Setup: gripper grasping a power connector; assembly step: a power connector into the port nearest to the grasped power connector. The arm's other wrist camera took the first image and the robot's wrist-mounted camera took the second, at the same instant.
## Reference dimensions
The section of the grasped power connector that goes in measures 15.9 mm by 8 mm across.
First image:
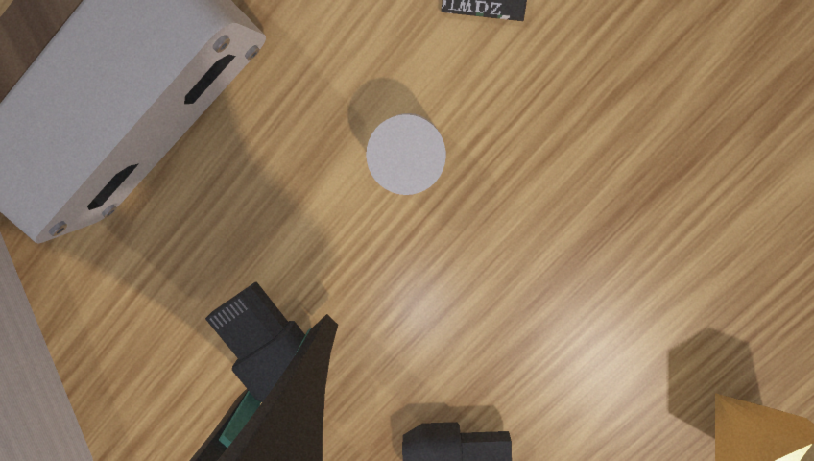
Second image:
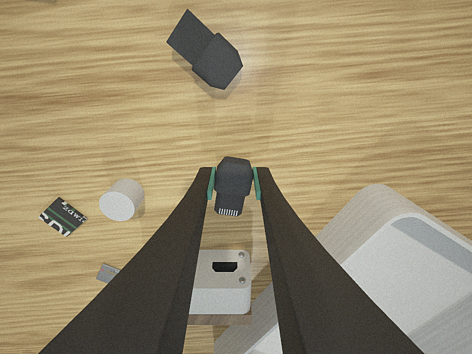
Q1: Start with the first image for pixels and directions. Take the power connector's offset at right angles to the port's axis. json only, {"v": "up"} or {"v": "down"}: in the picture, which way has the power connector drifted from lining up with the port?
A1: {"v": "down"}

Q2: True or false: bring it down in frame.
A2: False

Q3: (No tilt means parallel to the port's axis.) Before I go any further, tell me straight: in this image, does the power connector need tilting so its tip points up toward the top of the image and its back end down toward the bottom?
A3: No

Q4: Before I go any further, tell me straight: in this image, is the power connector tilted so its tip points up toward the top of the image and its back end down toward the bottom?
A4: Yes

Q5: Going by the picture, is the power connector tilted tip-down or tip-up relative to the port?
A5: tip-up

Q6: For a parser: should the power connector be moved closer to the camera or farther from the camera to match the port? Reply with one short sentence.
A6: It should be moved closer to the camera.

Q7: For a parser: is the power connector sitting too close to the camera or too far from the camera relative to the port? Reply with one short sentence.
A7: It is too far from the camera.

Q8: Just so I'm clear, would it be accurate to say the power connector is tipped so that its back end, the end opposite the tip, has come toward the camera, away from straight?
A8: No

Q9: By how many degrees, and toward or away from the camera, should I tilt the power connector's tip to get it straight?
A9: 5 degrees, away from the camera.

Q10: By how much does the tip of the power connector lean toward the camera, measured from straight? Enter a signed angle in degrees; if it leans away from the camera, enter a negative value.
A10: 5°
